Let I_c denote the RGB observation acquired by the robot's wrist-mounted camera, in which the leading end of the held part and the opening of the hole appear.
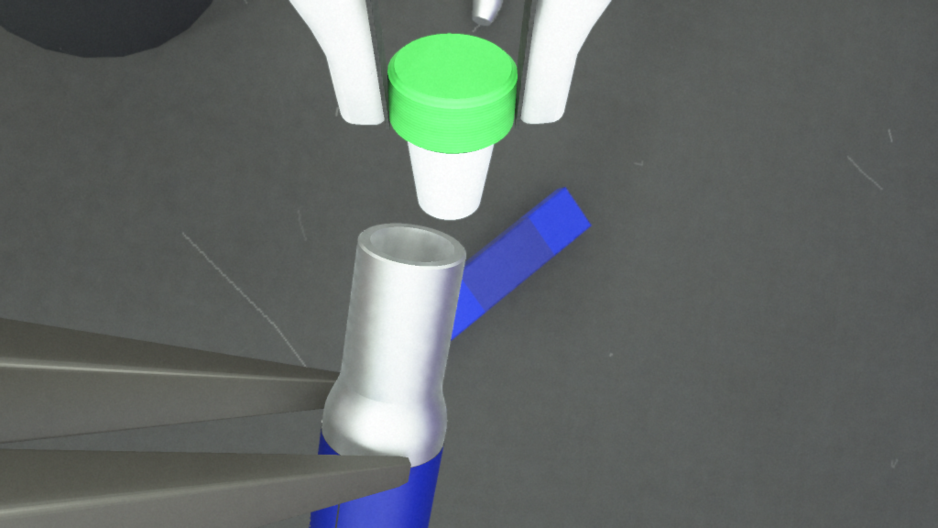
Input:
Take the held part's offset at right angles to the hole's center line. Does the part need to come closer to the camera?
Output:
Yes.
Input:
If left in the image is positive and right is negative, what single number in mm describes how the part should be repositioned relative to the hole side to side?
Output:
+4.8 mm
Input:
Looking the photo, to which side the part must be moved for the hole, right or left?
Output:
Left
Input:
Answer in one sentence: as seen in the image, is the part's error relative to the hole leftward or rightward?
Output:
Its error is rightward.
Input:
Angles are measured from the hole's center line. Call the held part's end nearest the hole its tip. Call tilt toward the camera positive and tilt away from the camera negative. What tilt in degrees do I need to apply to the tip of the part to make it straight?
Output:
+22°
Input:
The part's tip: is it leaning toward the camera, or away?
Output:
away
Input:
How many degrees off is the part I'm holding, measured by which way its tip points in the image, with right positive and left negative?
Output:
6°
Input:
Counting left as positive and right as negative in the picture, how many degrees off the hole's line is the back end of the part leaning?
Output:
6°
